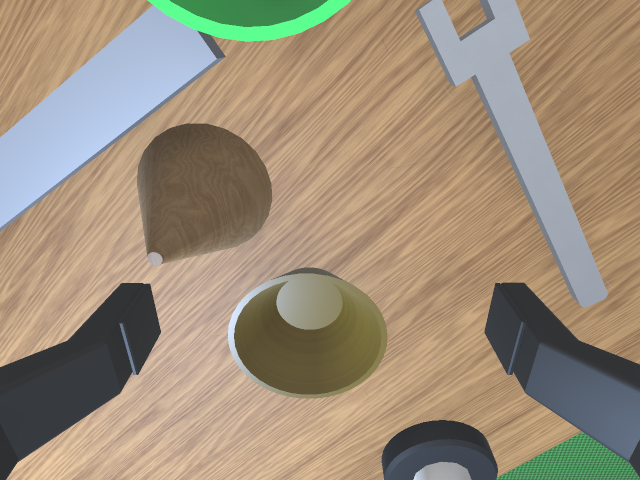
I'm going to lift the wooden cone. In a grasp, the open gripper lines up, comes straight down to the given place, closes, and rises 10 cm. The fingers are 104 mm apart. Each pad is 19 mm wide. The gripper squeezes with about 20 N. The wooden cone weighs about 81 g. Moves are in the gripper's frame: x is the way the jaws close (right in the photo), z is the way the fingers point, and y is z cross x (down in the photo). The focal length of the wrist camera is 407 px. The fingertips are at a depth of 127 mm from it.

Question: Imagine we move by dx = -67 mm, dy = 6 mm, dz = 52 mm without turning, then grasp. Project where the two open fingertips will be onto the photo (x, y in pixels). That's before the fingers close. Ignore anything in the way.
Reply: [48, 247] and [287, 246]

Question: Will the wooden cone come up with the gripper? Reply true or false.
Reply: true

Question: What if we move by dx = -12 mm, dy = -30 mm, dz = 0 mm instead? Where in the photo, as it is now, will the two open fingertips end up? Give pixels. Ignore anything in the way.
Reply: [94, 221] and [465, 221]

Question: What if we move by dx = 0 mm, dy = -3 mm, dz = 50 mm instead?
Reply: [198, 231] and [446, 230]

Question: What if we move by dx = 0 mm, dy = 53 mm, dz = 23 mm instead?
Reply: [200, 378] and [447, 378]

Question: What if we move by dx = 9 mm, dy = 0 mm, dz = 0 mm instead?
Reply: [186, 308] and [519, 308]
